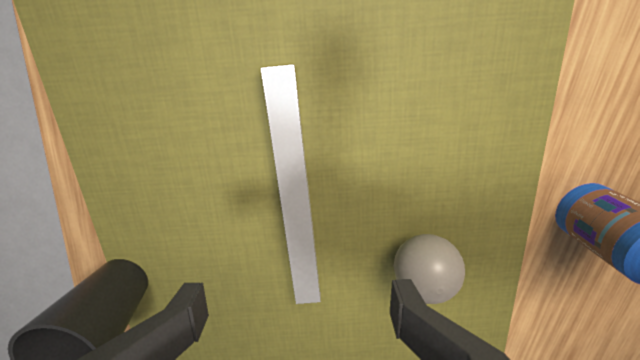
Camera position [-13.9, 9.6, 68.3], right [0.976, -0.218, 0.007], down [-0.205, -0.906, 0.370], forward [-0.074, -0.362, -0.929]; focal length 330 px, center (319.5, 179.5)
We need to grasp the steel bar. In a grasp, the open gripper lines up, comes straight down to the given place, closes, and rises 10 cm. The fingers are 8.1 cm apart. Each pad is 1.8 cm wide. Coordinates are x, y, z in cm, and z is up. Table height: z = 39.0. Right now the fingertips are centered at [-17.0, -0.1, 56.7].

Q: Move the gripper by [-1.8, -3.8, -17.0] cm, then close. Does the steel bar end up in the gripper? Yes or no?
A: Yes

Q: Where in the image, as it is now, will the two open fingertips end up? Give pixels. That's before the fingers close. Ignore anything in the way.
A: [256, 208] and [340, 207]
